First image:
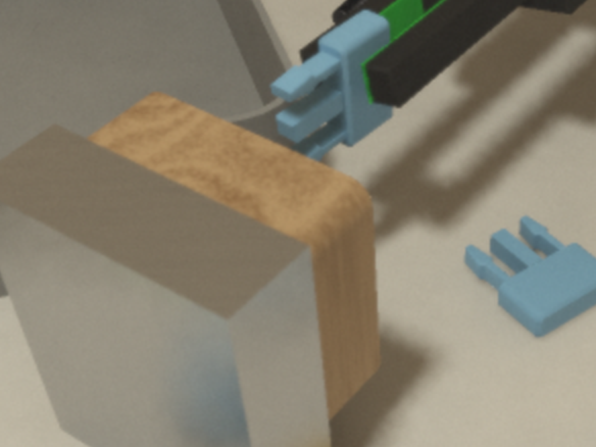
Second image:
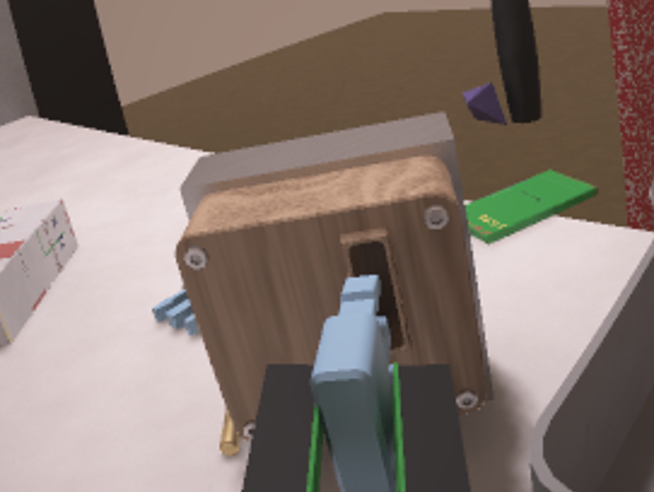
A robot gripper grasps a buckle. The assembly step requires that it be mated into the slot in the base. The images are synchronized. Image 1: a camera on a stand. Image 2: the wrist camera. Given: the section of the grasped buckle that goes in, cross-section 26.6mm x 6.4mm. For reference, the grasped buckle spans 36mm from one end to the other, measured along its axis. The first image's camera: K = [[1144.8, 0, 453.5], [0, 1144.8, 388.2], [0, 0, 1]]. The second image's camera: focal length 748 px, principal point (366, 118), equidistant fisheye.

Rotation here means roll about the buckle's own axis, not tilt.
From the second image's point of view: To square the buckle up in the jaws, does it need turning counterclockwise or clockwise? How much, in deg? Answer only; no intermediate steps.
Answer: clockwise, 10 deg

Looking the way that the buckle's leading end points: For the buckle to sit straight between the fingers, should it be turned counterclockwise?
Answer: no
